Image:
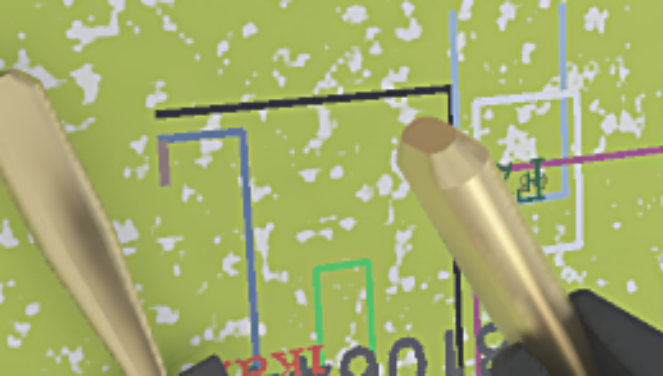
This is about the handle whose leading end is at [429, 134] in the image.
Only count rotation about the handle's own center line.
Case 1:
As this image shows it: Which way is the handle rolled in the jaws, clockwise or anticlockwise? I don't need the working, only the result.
anticlockwise
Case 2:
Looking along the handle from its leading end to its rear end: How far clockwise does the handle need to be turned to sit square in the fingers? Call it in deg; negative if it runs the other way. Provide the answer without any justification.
5
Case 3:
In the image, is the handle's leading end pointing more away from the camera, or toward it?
toward
